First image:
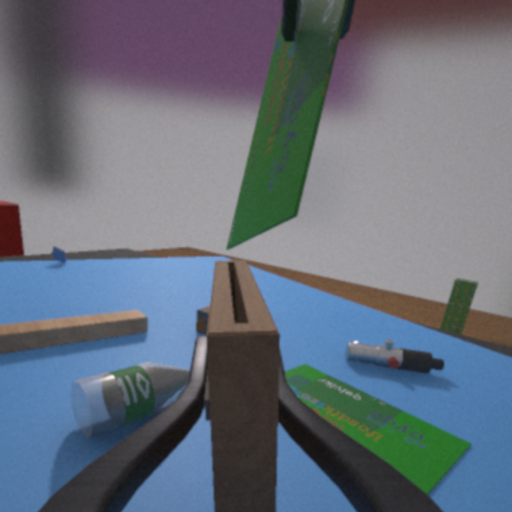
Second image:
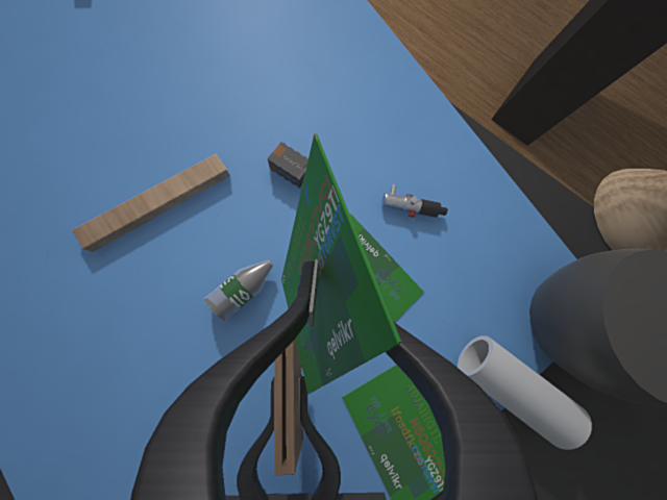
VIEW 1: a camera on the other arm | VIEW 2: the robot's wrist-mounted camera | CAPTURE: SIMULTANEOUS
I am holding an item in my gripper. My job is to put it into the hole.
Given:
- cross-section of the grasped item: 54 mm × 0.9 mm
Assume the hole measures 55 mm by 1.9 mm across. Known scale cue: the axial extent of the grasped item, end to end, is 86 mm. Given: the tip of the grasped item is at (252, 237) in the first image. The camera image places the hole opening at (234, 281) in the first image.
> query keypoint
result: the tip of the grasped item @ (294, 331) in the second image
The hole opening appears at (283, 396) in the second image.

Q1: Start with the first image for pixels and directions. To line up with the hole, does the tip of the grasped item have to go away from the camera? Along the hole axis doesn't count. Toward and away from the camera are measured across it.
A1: no
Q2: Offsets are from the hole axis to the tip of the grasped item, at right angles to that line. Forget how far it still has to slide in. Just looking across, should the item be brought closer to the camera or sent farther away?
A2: closer
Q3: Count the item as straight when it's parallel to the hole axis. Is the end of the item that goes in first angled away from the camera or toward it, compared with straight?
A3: toward
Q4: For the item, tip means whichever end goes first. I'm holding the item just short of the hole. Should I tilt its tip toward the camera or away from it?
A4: Away from the camera.
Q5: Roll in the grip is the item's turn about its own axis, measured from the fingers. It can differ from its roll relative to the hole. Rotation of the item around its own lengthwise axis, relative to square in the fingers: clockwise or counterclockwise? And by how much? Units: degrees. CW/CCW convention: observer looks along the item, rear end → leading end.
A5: counterclockwise, 18°
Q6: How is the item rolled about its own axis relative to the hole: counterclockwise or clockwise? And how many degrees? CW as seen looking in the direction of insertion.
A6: counterclockwise, 12°
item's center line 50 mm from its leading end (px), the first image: (294, 58)
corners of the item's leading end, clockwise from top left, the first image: (226, 249), (290, 217), (294, 218), (229, 249)
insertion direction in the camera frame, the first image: [0.02, 0.95, 0.31]
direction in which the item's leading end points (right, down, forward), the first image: [-0.23, 0.97, 0.01]
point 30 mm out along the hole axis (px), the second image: (270, 418)
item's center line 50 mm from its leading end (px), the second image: (315, 286)
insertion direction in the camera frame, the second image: [-0.01, 0.25, 0.97]
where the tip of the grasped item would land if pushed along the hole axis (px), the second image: (295, 331)
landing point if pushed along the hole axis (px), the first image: (252, 260)
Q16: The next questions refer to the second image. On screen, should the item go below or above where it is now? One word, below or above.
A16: below
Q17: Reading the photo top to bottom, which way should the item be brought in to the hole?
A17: Toward the bottom
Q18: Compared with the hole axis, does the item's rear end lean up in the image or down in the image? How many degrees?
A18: up, 17°
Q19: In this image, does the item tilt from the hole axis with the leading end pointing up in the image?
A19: no
